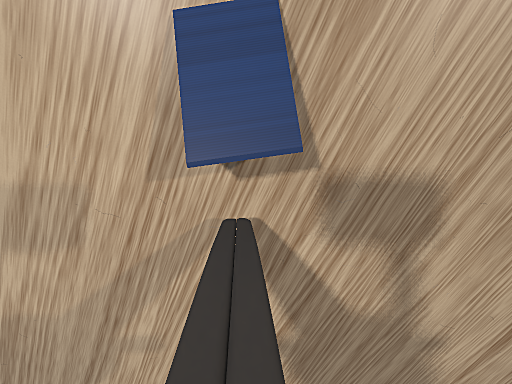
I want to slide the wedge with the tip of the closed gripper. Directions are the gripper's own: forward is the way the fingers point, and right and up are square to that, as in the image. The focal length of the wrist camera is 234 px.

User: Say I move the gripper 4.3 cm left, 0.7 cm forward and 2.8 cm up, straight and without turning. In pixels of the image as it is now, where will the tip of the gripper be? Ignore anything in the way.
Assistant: (140, 165)

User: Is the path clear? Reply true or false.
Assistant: true
